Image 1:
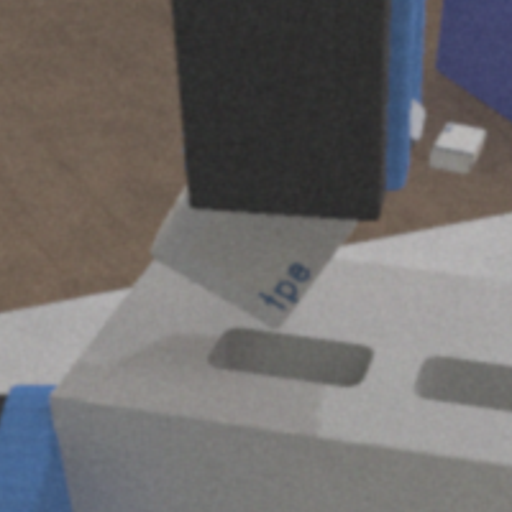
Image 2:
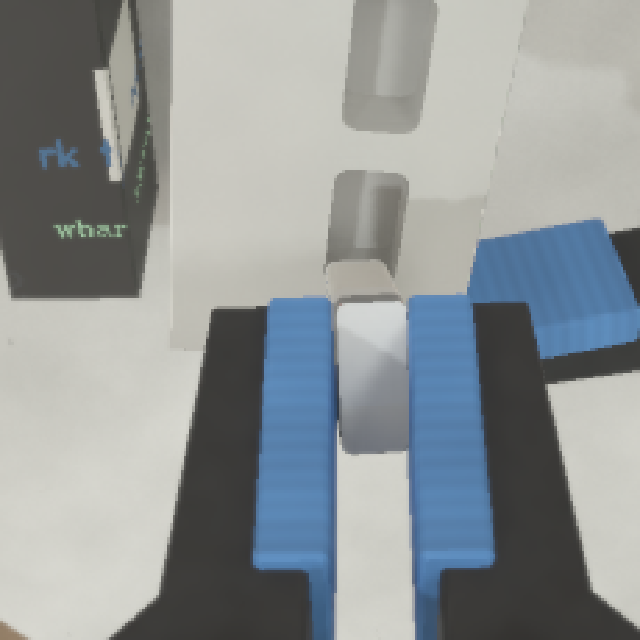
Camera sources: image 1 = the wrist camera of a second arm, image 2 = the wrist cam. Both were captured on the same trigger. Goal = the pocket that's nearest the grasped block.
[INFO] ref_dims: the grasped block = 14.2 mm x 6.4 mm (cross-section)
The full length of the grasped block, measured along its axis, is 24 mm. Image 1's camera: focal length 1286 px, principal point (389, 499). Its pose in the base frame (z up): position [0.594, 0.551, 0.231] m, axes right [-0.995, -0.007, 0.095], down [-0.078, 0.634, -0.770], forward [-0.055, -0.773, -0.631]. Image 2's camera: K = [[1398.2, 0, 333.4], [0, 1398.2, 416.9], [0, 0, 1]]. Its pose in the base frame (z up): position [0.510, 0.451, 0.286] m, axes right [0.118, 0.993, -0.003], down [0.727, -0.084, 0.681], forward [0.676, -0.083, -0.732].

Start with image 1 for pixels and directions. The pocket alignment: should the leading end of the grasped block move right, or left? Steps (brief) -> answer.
Tip at (221, 276), pocket at (291, 356)
Gap along the axis ≈ 7.8 mm
Pushed straight in, it lands at (225, 345)
Its miss has a component of 65.3 px left
Scale that way ≈ 10.1 px/mm
Offset = 65.3 / 10.1 = 6.5 mm
Answer: right

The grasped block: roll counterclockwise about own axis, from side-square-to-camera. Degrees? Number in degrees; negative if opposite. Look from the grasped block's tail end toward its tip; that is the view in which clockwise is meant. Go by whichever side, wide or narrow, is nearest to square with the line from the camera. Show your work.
Across its tip, its midline runs from (155, 237) to (285, 313)
Square to the camera, that would run from (158, 233) to (283, 318)
So it's rolled about 7° counterclockwise
Answer: 7

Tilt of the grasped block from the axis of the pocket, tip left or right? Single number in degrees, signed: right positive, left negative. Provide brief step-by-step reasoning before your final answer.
Tip at (221, 276)
10 mm back along its center line: (271, 201)
If it were straight, that would be at (216, 179)
The difference has a component of 54.7 px right
At about 11.01 px/mm, that's 54.7 / 11.01 = 5.0 mm
Its tail end leans asin(5.0 / 10) = 30° that way, so its tip points left
Answer: -30

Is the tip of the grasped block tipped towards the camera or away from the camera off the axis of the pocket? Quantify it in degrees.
11° away

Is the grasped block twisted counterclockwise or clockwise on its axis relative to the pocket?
counterclockwise

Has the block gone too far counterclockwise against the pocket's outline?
Yes

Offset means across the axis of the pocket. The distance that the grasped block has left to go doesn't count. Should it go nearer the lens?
Yes

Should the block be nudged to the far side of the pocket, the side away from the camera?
No
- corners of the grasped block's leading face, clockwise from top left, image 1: (164, 220), (291, 295), (279, 332), (147, 255)
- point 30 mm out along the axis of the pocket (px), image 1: (285, 55)
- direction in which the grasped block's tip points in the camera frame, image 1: [-0.54, 0.58, 0.61]
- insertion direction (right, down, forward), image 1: [-0.03, 0.78, 0.62]
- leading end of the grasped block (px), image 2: (357, 325)
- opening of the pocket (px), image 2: (365, 230)
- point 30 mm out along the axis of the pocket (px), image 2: (368, 433)
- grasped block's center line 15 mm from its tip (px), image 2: (367, 356)
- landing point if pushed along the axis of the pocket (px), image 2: (357, 277)
